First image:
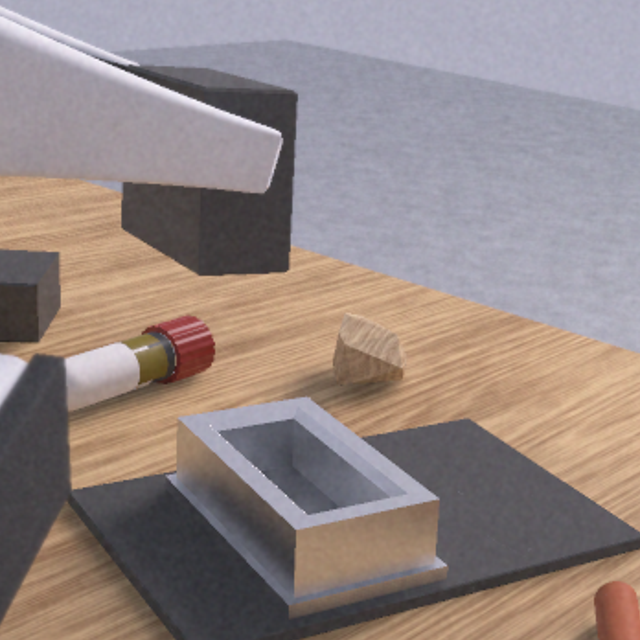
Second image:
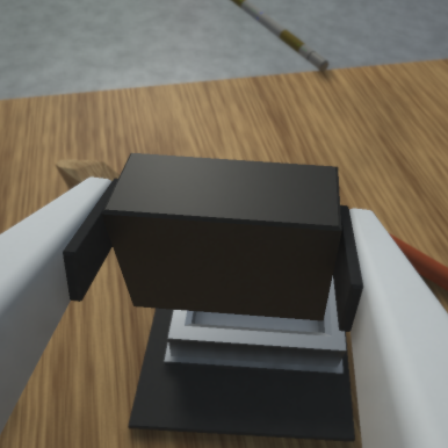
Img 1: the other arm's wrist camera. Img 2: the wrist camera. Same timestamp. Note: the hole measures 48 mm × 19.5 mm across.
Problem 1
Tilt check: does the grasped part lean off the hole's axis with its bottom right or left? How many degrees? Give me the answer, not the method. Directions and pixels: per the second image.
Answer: right, 4 degrees
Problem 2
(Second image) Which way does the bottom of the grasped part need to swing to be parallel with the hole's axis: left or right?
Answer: left
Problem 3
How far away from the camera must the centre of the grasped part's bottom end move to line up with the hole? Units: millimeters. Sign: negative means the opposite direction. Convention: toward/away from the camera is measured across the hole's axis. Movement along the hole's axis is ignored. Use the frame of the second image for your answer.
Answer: +20.5
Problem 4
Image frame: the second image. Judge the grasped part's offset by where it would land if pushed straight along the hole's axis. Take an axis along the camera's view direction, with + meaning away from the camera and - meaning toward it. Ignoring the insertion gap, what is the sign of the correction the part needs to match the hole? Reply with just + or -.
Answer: +
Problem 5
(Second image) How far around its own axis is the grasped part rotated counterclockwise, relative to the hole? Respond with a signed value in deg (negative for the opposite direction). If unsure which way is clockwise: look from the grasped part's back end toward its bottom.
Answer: -2
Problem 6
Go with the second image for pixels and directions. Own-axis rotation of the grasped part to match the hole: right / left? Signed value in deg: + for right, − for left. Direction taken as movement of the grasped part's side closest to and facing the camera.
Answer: +2
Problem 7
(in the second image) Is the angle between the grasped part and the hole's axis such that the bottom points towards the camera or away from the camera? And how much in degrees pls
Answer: towards, 3 degrees
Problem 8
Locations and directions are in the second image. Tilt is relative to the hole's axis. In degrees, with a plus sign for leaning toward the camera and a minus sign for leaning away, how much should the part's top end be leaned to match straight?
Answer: +3°
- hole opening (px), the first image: x=302, y=456
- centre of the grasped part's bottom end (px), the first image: x=201, y=251
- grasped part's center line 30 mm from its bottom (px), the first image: x=205, y=104
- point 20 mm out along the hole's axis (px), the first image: x=305, y=370
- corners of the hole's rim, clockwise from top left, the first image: x=216, y=423, x=294, y=410, x=395, y=491, x=311, y=509
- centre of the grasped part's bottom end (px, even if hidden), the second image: x=233, y=282
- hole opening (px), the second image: x=260, y=300
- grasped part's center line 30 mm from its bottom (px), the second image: x=228, y=204
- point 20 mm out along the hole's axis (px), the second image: x=264, y=271
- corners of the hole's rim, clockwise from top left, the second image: x=199, y=272, x=323, y=281, x=325, y=330, x=191, y=320
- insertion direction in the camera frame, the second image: [-0.10, 0.70, 0.71]
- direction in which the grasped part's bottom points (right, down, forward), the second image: [-0.03, 0.74, 0.67]
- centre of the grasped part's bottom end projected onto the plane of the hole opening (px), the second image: x=228, y=353
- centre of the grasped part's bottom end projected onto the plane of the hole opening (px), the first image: x=197, y=454
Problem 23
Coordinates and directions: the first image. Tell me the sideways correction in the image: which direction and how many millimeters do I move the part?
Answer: Right, 22.3 mm
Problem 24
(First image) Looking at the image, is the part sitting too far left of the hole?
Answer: Yes
